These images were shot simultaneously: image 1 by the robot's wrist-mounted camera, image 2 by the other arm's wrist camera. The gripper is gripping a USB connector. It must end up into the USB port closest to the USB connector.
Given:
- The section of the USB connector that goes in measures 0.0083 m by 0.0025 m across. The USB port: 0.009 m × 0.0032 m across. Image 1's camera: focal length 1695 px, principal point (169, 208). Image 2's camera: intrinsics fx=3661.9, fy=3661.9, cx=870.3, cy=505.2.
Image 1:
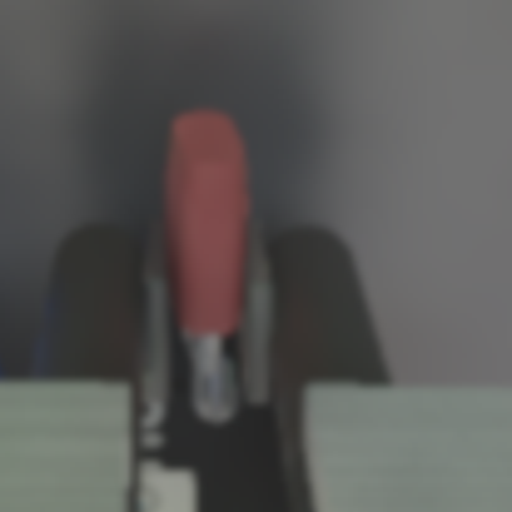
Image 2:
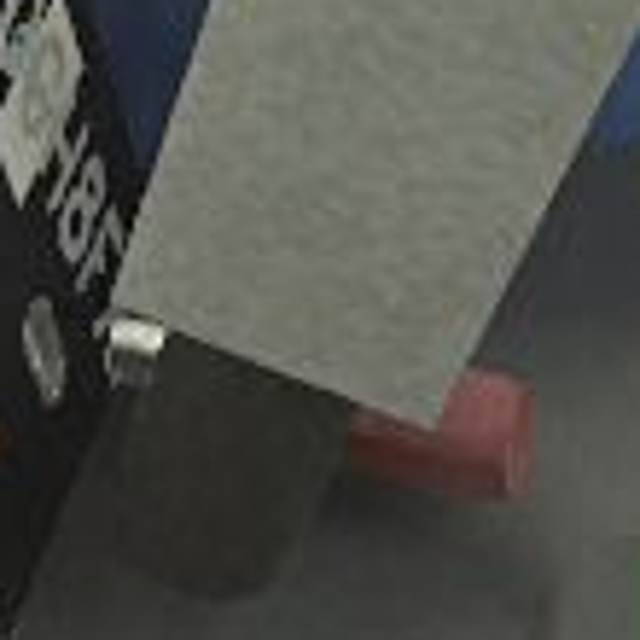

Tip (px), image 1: (201, 353)
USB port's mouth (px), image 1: (215, 386)
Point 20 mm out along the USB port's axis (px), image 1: (221, 258)
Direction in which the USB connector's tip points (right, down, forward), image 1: [-0.02, 0.82, 0.57]
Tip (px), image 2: (119, 349)
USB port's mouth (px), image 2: (44, 352)
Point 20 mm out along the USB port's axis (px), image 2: (318, 400)
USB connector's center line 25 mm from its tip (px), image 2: (464, 431)
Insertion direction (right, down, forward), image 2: [-0.97, -0.17, 0.15]
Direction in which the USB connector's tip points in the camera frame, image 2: [-0.97, -0.23, 0.06]
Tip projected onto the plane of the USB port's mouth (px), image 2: (55, 338)
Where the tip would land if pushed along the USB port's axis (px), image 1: (200, 382)
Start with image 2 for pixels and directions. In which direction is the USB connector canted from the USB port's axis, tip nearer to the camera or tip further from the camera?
Nearer
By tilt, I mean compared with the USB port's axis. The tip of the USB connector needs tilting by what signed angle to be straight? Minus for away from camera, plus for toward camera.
-5°
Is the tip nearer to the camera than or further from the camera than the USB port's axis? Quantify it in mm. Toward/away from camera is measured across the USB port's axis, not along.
Further, 1.6 mm
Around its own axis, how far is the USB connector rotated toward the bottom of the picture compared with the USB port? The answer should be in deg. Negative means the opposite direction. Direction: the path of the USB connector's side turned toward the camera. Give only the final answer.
12
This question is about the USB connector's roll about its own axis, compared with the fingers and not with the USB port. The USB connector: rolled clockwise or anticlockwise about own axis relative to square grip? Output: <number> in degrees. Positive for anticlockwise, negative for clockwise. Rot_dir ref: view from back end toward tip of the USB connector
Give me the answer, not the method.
12
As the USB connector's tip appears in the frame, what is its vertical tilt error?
Tip tilted up
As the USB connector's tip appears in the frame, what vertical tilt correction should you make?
Tip tilted down
